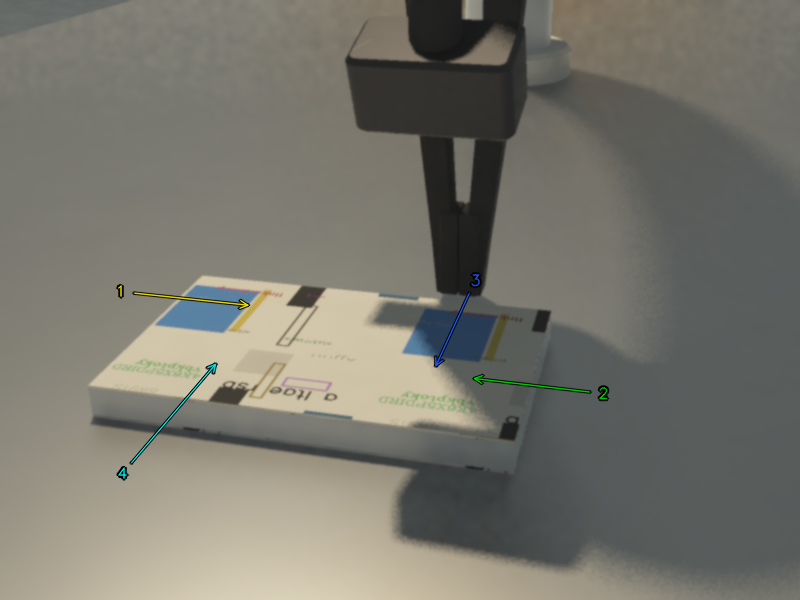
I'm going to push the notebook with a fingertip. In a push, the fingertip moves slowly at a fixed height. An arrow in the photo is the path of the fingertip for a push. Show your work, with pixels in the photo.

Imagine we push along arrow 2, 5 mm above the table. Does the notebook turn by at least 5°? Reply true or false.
Center of mass: [335, 360]
Path: [589, 392] to [474, 378]
The line of the push goes through the center of mass.
That leaves almost no lever to turn it.
Answer: false
